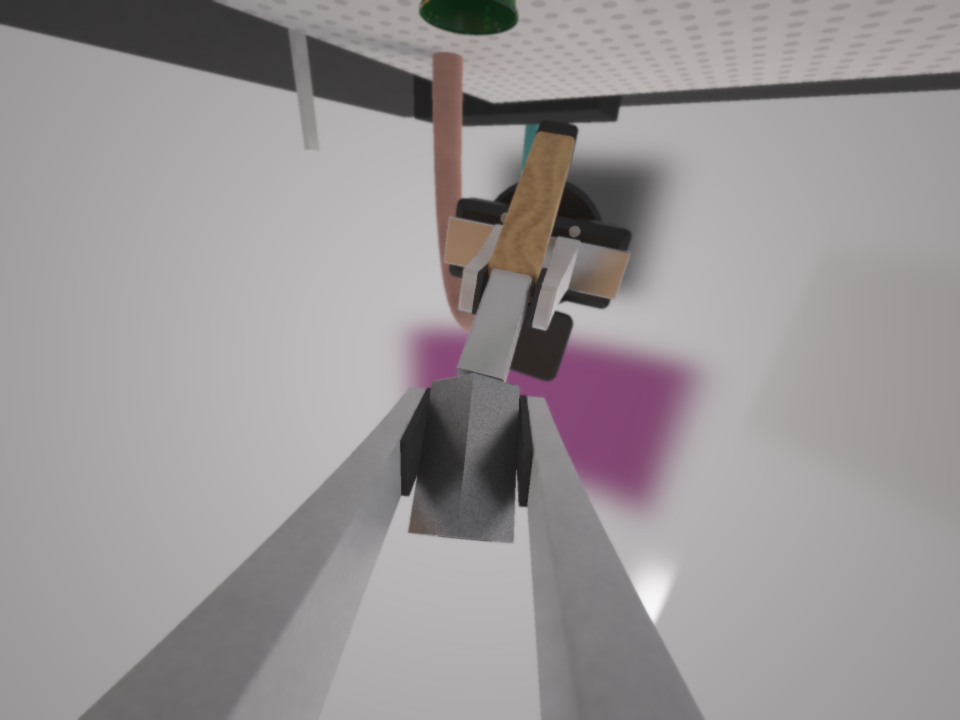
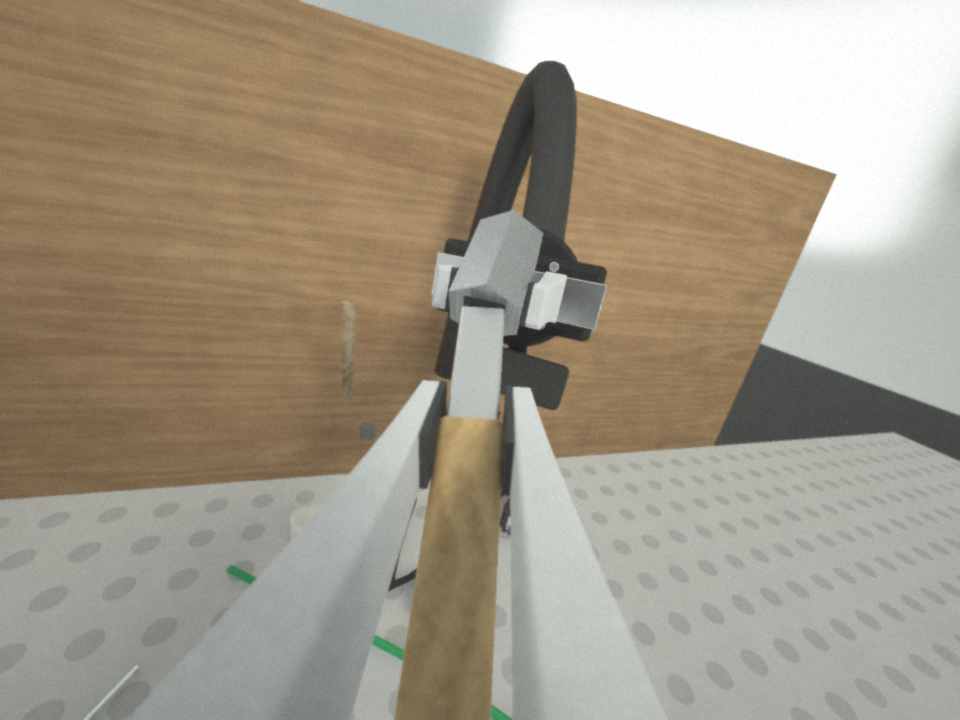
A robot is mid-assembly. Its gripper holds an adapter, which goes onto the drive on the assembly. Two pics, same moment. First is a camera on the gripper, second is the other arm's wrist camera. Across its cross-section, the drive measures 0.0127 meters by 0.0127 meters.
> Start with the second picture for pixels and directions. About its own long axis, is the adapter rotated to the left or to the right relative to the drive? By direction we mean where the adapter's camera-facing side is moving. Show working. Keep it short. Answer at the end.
Across its leading end, its midline runs from [449, 305] to [518, 322]
Matched to the drive, that would run from [449, 306] to [518, 321]
So it's rolled about 2° to the right
Answer: Right
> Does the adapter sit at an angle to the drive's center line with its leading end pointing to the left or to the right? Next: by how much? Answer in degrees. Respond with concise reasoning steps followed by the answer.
Leading end at [483, 314]
30 mm back along its center line: [506, 251]
If it were straight, that would be at [489, 249]
The difference has a component of 16.4 px to the right
At about 2.82 px/mm, that's 16.4 / 2.82 = 5.8 mm
Its tail end leans asin(5.8 / 30) = 11° that way, so its leading end points to the left
Answer: Left, 11°
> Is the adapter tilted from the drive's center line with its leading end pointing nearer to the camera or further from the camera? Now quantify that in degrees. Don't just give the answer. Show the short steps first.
Leading end at [483, 314]
30 mm back along its center line: [506, 251]
If it were straight, that would be at [489, 249]
The difference has a component of 1.4 px nearer to the camera
At about 2.27 px/mm, that's 1.4 / 2.27 = 0.6 mm
Its tail end leans asin(0.6 / 30) = 1° that way, so its leading end points further from the camera
Answer: Further, 1°
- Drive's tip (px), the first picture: [479, 383]
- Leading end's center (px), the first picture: [476, 392]
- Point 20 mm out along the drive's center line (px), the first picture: [457, 454]
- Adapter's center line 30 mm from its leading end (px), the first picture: [465, 512]
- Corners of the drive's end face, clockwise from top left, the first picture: [456, 367], [503, 379], [501, 398], [459, 386]
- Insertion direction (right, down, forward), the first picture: [0.28, -0.85, 0.45]
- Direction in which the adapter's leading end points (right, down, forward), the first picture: [0.09, -0.89, 0.46]
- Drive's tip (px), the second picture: [482, 321]
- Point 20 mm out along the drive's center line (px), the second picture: [487, 275]
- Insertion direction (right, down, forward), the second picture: [-0.08, 0.83, -0.55]
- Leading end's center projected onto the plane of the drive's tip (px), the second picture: [482, 321]
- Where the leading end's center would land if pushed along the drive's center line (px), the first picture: [479, 383]
